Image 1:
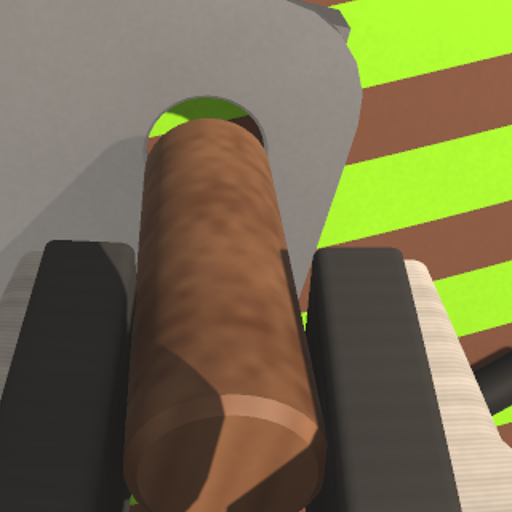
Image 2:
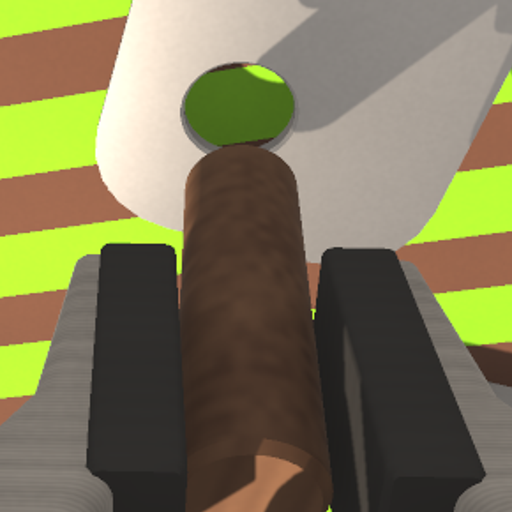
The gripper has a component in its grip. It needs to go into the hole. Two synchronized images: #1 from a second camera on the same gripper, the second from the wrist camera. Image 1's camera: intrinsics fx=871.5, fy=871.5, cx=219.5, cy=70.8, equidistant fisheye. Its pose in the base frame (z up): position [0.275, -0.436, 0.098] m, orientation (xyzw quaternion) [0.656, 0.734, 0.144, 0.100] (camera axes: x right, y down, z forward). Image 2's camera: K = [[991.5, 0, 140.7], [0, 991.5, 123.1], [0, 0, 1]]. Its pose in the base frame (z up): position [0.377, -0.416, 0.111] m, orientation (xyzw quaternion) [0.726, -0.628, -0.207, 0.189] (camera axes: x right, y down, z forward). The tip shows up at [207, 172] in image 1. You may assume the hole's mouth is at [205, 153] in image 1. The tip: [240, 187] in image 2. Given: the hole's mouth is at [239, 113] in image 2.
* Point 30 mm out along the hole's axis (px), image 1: [215, 311]
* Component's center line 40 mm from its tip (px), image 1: [227, 468]
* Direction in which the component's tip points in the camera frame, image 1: [-0.04, -0.34, 0.94]
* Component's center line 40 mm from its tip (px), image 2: [251, 490]
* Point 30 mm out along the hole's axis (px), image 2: [245, 282]
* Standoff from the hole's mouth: 10.7 mm
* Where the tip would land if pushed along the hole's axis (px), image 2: [238, 135]
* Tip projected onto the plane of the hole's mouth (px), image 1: [204, 129]
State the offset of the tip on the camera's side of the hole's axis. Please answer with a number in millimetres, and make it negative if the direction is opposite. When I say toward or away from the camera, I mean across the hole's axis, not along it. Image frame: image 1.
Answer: +3.0
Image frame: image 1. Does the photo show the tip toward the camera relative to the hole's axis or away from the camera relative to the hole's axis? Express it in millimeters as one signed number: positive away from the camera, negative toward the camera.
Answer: -3.0
